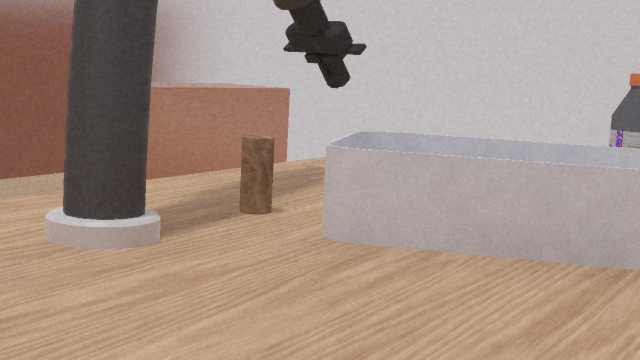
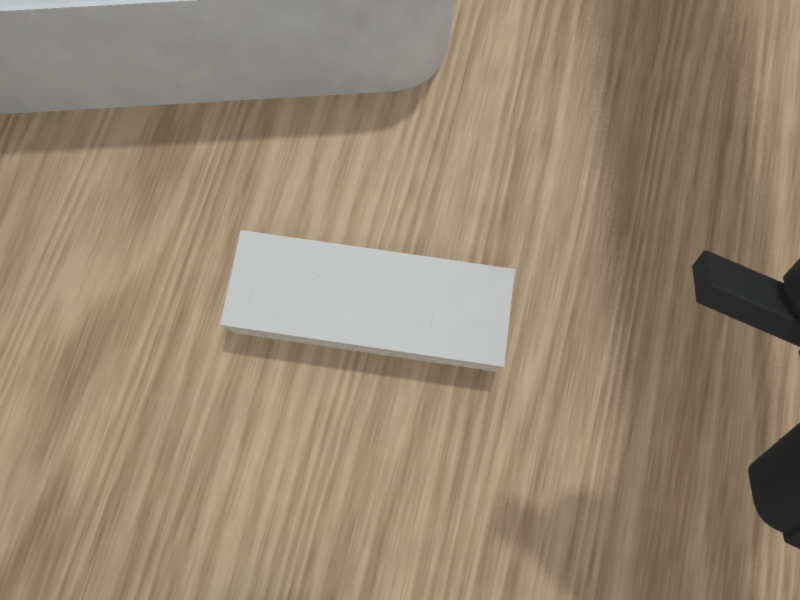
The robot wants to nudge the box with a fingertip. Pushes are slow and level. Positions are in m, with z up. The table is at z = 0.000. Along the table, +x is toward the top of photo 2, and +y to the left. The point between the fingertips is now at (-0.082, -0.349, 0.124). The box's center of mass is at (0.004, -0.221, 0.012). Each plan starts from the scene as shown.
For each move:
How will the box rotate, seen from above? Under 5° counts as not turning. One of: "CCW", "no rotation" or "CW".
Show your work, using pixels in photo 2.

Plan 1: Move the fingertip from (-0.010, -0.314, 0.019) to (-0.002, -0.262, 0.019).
Center of mass: (370, 301)
Path: (560, 326) to (454, 311)
The line of the push goes through the center of mass.
That leaves almost no lever to turn it.
Answer: no rotation

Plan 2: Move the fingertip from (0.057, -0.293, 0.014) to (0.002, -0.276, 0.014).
Center of mass: (370, 301)
Path: (509, 202) to (479, 305)
Looking along the push, its line passes 0.053 m left of the center of mass.
Pushing on the left turns it clockwise.
Answer: CW

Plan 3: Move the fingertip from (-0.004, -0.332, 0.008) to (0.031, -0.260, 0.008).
Center of mass: (370, 301)
Path: (588, 318) to (446, 252)
Looking along the push, its line passes 0.042 m right of the center of mass.
Pushing on the right turns it counterclockwise.
Answer: CCW
